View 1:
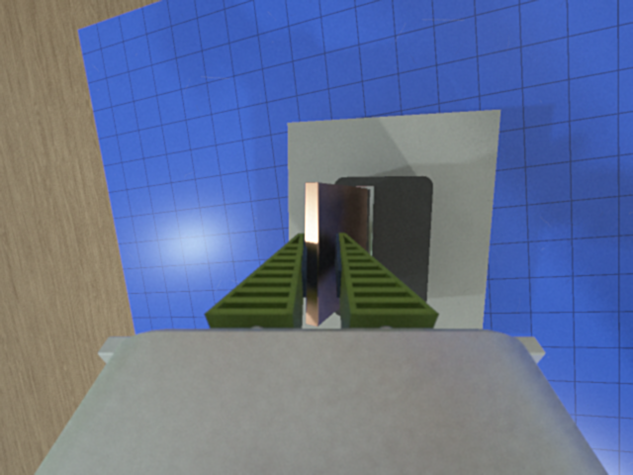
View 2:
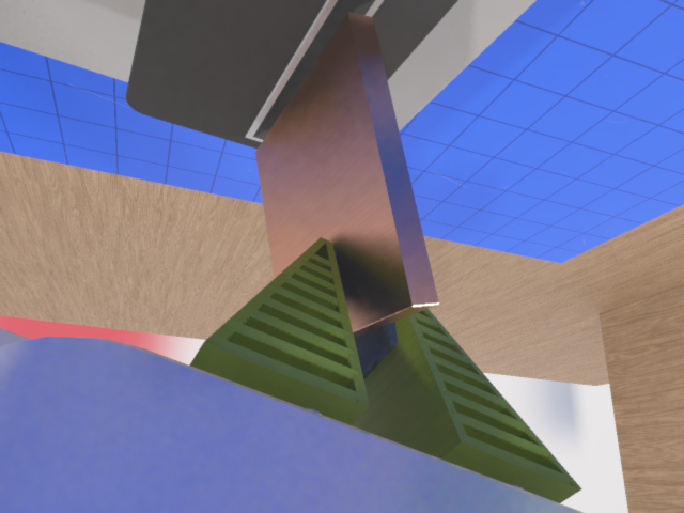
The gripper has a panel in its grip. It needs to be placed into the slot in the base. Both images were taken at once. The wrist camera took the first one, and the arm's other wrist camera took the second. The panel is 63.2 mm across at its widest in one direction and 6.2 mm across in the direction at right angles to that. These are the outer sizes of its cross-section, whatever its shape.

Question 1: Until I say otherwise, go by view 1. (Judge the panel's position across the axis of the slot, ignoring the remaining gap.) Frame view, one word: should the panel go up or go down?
down

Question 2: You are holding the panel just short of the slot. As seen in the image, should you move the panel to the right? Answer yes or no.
Yes

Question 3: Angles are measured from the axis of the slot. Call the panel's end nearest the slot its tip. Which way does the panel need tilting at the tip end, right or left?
Left
